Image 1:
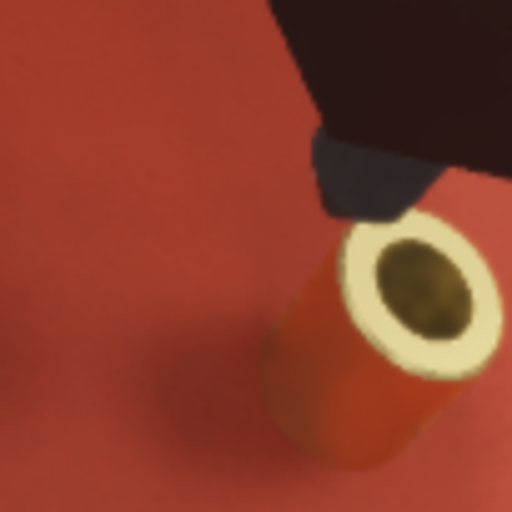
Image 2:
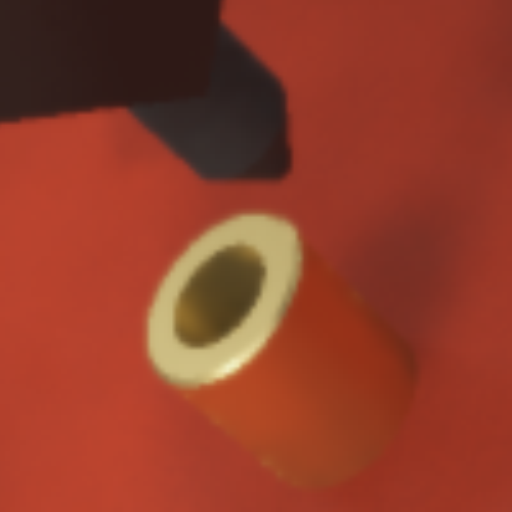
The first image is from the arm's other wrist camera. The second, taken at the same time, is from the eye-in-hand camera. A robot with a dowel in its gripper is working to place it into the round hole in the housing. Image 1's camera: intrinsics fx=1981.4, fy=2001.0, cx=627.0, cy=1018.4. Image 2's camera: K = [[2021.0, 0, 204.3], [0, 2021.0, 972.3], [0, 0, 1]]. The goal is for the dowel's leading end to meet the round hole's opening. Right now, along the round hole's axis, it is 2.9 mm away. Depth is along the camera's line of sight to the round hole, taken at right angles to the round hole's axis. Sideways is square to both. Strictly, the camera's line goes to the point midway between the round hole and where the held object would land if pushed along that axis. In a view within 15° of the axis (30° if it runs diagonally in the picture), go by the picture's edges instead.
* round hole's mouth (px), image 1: [424, 290]
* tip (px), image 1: [331, 208]
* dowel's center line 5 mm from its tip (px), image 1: [365, 168]
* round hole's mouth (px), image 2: [218, 296]
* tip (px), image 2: [282, 170]
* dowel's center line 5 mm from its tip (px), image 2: [236, 126]
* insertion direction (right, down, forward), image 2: [0.61, 0.31, 0.72]
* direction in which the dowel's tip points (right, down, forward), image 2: [0.63, 0.30, 0.71]
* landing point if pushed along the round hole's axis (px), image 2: [307, 196]
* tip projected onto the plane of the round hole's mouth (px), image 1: [314, 231]
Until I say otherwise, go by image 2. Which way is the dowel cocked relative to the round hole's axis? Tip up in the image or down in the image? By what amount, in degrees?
1.5° up
